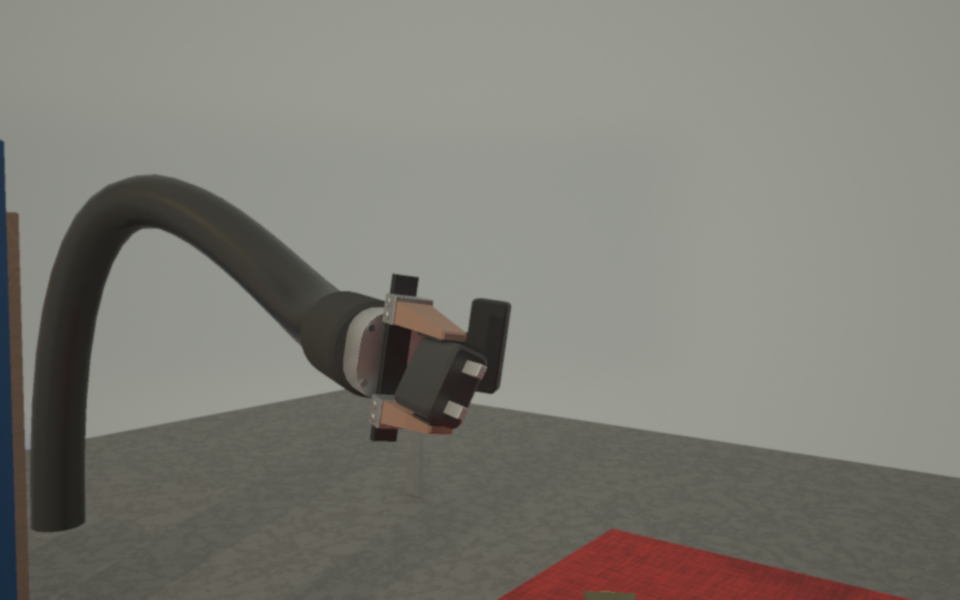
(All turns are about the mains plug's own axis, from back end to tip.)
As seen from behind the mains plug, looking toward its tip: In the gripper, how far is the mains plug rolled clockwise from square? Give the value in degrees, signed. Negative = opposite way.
-19
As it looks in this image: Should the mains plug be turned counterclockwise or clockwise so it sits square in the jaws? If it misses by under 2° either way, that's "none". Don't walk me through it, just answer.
counterclockwise
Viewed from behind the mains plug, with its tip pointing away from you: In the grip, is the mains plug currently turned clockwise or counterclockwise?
counterclockwise
